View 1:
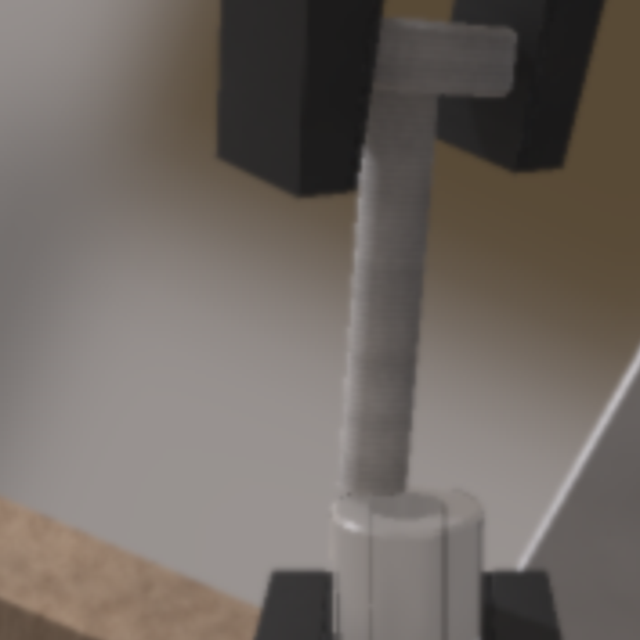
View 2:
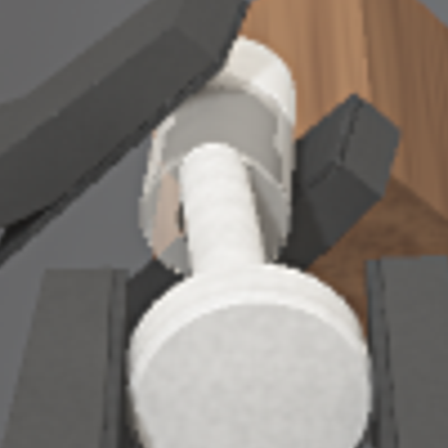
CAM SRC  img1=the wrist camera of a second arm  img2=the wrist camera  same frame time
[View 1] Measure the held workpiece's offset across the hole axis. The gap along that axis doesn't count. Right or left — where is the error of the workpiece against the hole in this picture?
Left
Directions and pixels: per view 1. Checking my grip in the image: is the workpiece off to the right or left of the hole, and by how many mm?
Left, 2.6 mm
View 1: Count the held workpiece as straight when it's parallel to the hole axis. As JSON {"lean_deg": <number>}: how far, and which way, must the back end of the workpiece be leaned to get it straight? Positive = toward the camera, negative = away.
{"lean_deg": 5.2}
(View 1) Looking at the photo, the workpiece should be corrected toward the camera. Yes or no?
Yes
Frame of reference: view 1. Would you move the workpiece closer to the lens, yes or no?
Yes
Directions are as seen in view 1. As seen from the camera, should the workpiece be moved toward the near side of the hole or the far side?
near
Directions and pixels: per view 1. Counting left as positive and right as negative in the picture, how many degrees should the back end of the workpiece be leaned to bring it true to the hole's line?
4.9°
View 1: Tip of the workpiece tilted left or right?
Left
